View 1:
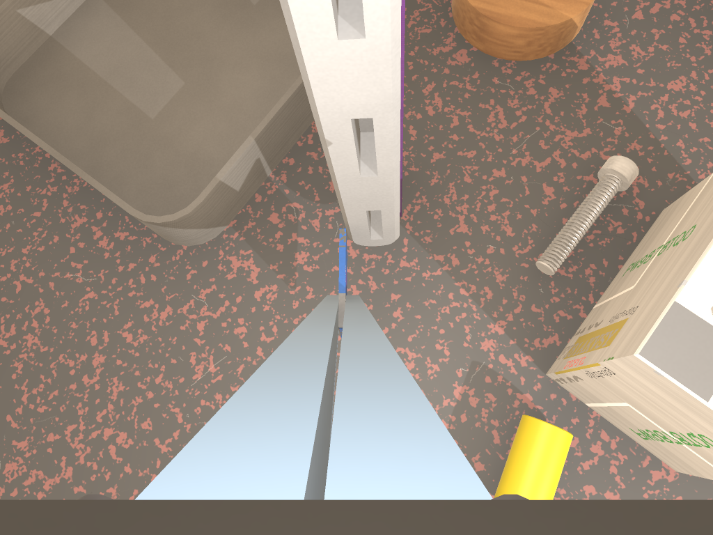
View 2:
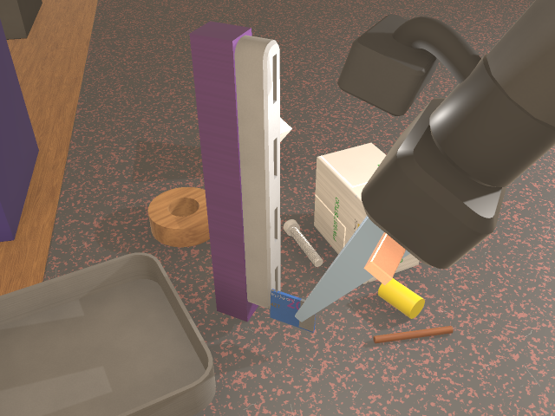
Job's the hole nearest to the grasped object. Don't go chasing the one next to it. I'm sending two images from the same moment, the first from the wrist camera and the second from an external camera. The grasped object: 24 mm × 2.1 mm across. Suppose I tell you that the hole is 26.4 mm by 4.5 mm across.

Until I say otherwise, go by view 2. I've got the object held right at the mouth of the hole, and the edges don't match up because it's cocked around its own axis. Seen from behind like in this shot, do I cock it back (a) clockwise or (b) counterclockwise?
b

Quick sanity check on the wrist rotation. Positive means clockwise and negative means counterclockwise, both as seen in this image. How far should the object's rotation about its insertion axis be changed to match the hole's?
-5°

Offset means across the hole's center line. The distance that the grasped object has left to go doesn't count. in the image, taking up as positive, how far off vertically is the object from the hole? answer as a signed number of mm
-15 mm
